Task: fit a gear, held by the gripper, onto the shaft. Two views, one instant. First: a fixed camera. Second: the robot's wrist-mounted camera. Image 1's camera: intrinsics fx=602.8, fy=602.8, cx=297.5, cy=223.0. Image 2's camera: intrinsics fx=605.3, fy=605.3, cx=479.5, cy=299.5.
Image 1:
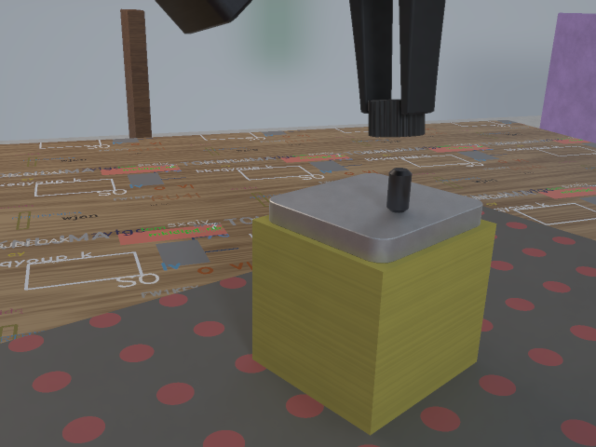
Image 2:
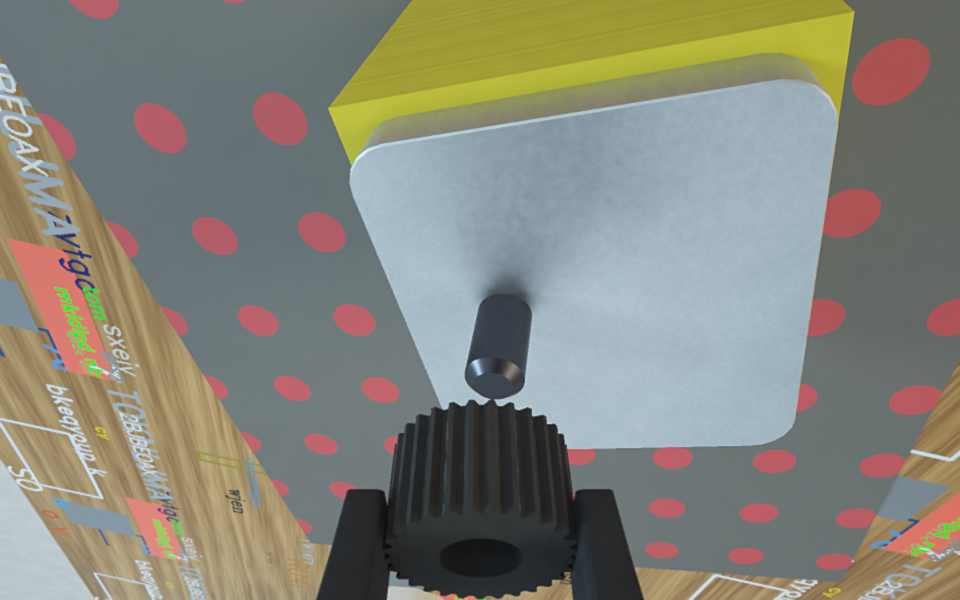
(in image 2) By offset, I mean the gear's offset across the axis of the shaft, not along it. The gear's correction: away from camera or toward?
Away from the camera.

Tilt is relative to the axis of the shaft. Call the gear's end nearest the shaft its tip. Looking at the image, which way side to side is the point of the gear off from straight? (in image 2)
Left

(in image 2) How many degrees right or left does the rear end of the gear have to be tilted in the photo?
8° left.

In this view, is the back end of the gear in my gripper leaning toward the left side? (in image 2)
No
